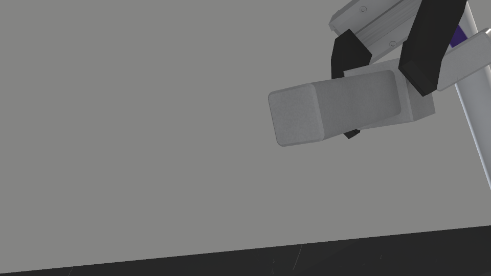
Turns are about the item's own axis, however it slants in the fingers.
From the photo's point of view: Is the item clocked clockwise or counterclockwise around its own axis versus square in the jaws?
clockwise
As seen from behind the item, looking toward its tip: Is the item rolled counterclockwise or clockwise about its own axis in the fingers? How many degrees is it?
counterclockwise, 19 degrees
